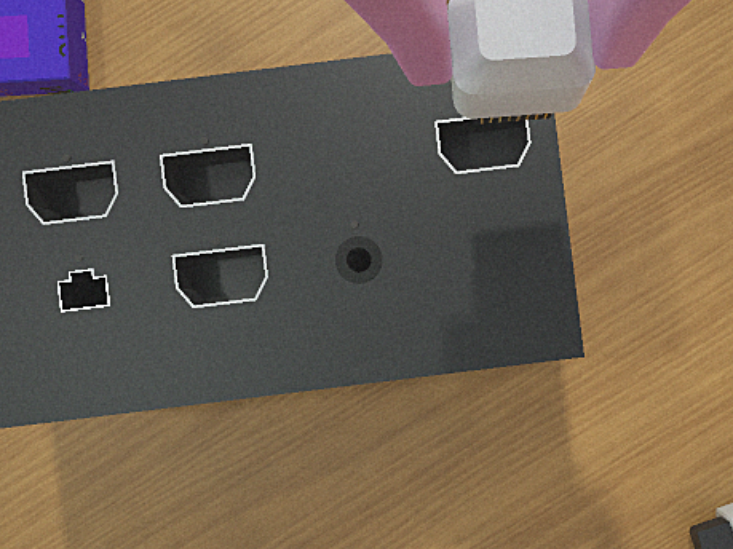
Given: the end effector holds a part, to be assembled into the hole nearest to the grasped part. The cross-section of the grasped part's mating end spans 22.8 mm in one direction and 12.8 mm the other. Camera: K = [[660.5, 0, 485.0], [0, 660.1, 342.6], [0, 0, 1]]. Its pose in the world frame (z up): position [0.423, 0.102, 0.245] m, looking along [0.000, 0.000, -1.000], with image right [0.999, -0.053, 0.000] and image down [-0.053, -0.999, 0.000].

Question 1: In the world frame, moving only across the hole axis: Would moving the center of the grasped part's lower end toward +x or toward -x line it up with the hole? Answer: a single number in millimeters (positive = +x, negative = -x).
-5.8
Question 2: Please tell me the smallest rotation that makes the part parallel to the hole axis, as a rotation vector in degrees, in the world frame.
[0, -3, 0]
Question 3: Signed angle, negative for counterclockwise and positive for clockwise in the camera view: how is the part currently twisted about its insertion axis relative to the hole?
2°
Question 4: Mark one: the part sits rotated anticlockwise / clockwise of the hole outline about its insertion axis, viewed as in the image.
clockwise
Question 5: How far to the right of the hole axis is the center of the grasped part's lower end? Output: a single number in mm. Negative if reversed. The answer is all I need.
5.7
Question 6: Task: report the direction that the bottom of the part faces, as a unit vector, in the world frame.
[-0.05, 0.00, -1.00]
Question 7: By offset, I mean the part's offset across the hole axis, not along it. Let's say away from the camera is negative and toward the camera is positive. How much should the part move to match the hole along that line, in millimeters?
+1.2 mm
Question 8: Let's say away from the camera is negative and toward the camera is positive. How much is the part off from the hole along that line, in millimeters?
-1.2 mm
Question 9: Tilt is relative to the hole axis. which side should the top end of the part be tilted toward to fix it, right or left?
left
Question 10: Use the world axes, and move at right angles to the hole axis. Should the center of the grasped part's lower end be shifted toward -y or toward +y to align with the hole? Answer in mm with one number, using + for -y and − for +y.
0.6
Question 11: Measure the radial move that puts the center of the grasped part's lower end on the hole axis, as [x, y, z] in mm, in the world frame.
[-5.8, -0.6, 0.0]
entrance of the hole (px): (484, 142)
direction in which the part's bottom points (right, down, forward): [-0.05, 0.00, 1.00]
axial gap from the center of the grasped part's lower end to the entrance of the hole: 32.9 mm
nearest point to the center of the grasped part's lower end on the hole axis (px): (483, 96)
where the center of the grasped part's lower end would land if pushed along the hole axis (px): (505, 139)
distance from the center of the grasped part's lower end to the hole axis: 5.8 mm
